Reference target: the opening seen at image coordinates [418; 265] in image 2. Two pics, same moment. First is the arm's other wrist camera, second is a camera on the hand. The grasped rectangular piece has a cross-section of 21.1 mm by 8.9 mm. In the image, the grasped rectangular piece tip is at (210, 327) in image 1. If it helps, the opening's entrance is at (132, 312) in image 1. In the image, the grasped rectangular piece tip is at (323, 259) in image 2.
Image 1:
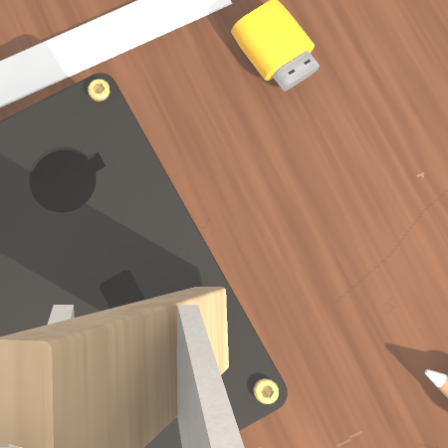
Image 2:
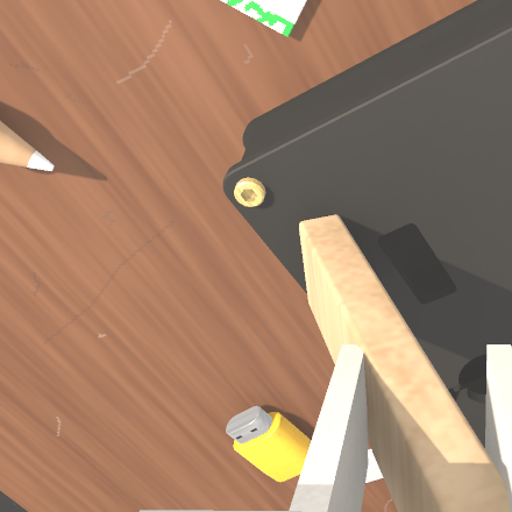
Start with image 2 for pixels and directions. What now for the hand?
Swing the grasped rectangular piece's rear end 19.5° left and 9.9° away from the camera, pivoting on its tip. Twist it 27.8° counterclockwise, as seen from its rear end. Shift the grasped rectangular piece 21 mm right and 2 mm away from the camera. Then push it straight in.
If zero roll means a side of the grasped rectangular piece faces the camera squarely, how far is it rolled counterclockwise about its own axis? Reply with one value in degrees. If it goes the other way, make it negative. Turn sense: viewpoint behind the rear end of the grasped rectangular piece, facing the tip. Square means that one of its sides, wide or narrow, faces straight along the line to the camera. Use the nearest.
-17.8
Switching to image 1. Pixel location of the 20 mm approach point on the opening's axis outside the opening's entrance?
(132, 310)
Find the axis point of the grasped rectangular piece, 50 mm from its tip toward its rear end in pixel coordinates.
(148, 362)
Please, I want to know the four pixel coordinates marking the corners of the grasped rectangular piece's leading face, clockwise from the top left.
(195, 289), (223, 289), (226, 366), (198, 365)
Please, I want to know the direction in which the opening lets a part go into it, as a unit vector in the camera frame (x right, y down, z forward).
[0.03, 0.19, 0.98]
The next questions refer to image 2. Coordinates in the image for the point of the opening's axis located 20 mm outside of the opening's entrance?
(418, 327)
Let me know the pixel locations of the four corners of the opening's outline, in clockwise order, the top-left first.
(374, 239), (413, 221), (459, 290), (422, 305)
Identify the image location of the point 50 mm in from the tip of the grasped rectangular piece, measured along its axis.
(399, 408)
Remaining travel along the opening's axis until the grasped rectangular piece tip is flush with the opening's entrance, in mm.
3 mm
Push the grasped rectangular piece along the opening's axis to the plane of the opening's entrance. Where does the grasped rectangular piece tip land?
(324, 252)
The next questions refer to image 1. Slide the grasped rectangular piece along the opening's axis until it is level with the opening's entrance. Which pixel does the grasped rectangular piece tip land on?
(209, 327)
